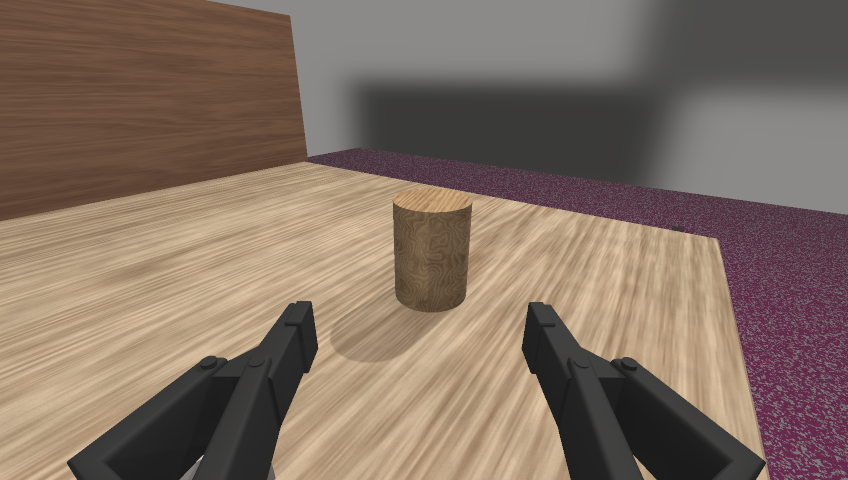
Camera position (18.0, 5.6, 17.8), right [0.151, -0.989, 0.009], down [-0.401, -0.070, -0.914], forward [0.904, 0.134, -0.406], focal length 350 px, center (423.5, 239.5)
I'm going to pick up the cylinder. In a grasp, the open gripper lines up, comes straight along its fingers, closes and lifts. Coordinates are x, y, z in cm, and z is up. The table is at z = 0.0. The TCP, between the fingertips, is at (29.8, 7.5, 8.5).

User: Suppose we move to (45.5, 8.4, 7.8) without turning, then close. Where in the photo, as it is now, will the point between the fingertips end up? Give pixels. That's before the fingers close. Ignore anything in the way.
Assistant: (439, 215)

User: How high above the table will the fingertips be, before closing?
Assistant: 7.8 cm

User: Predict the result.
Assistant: It's held firmly, and lifts cleanly.

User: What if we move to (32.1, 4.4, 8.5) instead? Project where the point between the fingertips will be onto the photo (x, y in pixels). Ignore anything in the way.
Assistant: (491, 302)

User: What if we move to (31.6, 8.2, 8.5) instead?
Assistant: (410, 299)

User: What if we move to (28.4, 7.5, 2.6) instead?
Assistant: (414, 451)

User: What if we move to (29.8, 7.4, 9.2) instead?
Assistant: (421, 312)
